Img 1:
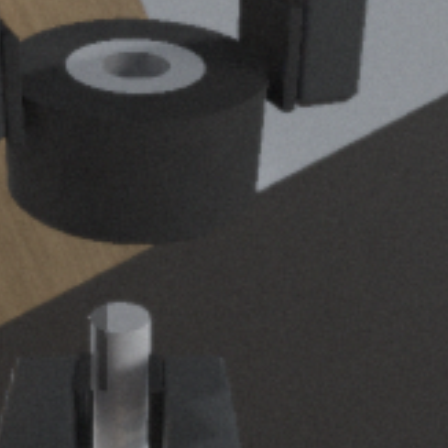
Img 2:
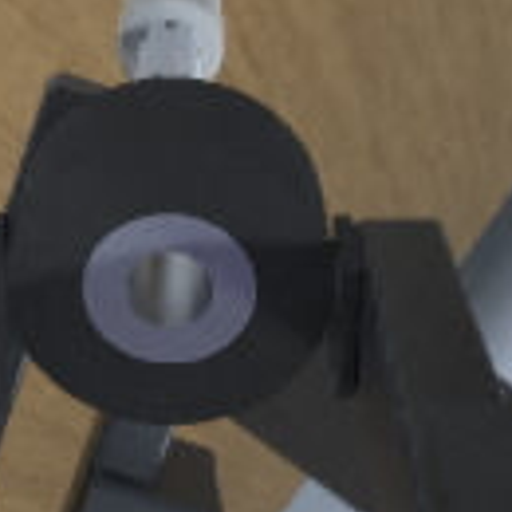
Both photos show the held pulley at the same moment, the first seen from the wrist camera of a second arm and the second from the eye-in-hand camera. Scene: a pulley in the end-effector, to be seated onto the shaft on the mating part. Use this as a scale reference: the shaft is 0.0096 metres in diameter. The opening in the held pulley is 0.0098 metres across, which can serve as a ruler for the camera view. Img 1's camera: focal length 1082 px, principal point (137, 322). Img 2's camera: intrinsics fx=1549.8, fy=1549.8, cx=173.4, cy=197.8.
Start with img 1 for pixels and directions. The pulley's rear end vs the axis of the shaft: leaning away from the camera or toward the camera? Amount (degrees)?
toward, 5 degrees

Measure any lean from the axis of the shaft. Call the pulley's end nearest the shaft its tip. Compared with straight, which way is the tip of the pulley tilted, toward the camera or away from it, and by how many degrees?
Away from the camera, 5°

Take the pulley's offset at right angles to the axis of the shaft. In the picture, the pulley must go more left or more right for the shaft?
More left

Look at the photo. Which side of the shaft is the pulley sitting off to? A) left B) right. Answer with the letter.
B

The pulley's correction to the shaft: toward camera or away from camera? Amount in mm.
Away from camera, 1 mm.

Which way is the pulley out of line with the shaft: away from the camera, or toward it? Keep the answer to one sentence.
It is out of line toward the camera.
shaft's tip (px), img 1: (119, 317)
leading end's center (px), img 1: (132, 183)
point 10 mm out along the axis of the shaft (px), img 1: (119, 262)
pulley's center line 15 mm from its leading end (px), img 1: (134, 88)
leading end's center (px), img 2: (172, 212)
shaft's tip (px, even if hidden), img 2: (164, 131)
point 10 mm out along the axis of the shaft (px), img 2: (162, 157)
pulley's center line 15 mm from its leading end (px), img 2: (170, 274)
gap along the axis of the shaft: 24 mm
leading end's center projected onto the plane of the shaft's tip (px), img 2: (175, 144)
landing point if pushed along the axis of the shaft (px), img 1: (132, 321)

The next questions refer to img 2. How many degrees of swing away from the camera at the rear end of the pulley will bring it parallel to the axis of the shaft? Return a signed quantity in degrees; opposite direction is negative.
-5

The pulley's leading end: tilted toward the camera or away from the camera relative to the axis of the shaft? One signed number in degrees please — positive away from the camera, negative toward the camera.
-5
